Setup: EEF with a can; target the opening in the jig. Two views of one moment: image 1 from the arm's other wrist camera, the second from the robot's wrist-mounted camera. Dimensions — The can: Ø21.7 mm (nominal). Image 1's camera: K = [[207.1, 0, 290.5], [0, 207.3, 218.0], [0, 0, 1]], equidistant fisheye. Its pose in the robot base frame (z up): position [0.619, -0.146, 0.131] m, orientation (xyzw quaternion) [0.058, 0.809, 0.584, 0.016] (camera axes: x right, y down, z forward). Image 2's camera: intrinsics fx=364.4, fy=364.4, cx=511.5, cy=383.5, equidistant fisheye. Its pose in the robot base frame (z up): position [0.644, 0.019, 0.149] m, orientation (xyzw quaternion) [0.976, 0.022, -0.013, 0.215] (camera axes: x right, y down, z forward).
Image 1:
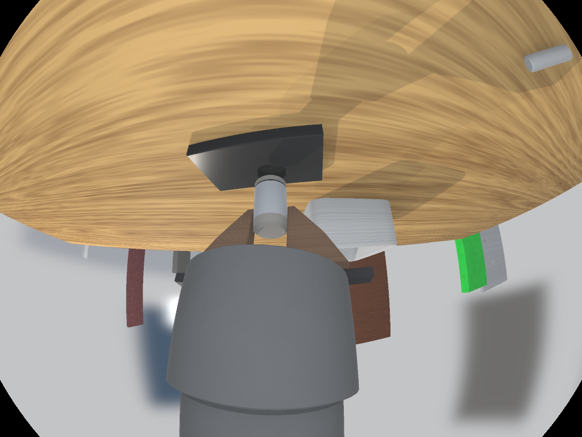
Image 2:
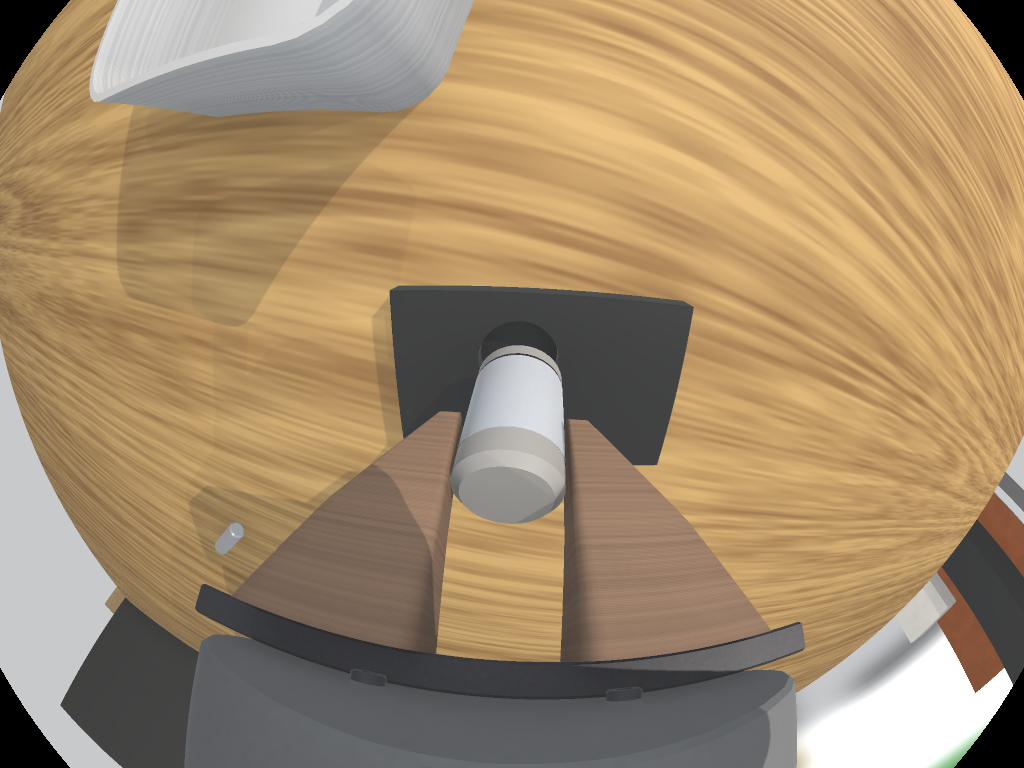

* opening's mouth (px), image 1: (271, 172)
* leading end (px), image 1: (270, 183)
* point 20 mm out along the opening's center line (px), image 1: (271, 197)
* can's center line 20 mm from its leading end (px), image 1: (270, 206)
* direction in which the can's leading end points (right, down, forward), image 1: [-0.06, -0.87, 0.49]
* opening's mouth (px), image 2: (518, 360)
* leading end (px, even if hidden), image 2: (520, 377)
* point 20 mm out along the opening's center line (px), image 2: (516, 390)
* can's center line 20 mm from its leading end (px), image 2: (514, 429)
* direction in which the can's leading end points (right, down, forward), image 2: [0.08, -0.58, 0.81]
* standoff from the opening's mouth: 9.2 mm
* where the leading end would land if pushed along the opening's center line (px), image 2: (520, 364)
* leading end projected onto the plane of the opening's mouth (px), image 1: (270, 172)

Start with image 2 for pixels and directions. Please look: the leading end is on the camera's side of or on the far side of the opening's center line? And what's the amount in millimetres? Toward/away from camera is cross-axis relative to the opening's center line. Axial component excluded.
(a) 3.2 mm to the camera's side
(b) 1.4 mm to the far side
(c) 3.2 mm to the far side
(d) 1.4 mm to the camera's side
b

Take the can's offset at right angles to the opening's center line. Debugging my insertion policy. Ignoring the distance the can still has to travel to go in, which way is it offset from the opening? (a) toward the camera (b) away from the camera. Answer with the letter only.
b

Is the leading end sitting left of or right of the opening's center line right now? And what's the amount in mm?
0.7 mm right

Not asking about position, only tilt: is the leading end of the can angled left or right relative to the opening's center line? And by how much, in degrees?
2° right

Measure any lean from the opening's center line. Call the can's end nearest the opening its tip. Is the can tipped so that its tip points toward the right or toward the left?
Its tip points toward the right.

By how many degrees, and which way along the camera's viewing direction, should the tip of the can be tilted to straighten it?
11° away from the camera

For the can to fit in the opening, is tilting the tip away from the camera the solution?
Yes

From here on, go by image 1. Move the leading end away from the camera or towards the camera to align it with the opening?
away
